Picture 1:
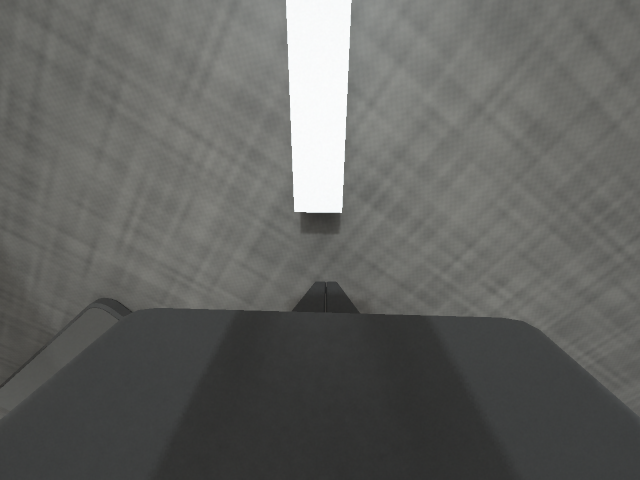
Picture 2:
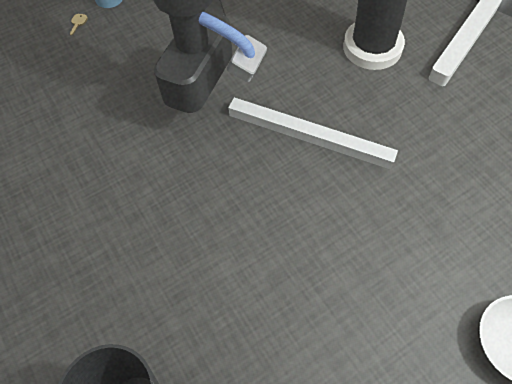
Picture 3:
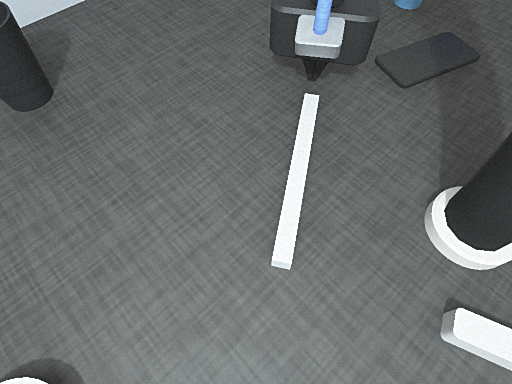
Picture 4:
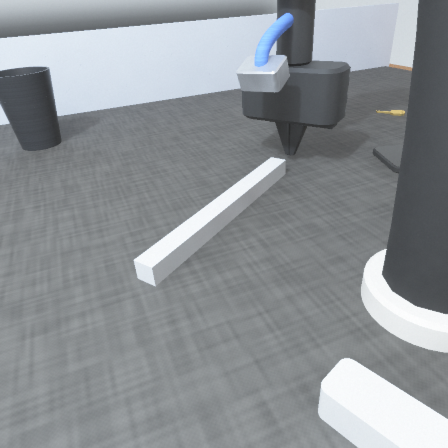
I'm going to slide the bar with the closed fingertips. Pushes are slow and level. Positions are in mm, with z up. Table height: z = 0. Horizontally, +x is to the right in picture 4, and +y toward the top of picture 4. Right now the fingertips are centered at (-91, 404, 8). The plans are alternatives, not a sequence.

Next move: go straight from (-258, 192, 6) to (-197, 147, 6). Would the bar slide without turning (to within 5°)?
No

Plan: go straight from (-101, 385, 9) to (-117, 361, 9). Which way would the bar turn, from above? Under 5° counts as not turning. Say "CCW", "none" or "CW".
none

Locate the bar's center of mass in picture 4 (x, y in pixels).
(225, 207)

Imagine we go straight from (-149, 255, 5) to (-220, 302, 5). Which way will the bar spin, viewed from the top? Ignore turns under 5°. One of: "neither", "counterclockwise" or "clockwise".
counterclockwise

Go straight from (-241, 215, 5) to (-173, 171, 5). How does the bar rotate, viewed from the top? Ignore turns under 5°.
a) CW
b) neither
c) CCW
c

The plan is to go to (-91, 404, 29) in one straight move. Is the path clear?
Yes.

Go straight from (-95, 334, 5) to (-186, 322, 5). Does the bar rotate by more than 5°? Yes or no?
Yes

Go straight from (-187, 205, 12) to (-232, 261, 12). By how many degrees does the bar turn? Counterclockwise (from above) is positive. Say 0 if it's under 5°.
-29

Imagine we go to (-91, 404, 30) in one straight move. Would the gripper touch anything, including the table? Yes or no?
No

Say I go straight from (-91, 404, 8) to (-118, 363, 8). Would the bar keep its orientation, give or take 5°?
Yes

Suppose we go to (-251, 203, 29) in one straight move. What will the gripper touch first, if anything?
The bar
